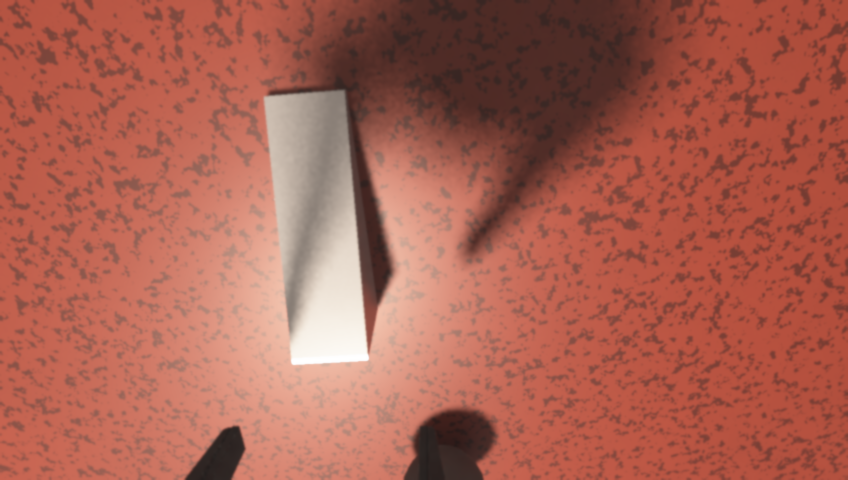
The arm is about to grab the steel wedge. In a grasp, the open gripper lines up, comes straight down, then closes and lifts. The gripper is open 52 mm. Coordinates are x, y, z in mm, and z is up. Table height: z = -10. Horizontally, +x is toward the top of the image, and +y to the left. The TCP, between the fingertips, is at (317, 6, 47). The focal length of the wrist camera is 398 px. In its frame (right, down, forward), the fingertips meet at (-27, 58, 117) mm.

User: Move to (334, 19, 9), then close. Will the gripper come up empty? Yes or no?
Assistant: No

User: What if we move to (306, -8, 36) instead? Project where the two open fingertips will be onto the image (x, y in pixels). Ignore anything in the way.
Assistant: (305, 433) and (462, 433)

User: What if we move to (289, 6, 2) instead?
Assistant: (299, 392) and (421, 391)

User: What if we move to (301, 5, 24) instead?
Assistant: (280, 412) and (423, 412)

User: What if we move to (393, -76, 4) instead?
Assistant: (516, 148) and (683, 147)

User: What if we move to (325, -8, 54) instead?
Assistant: (279, 438) and (471, 437)

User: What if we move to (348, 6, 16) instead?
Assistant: (265, 291) and (420, 290)
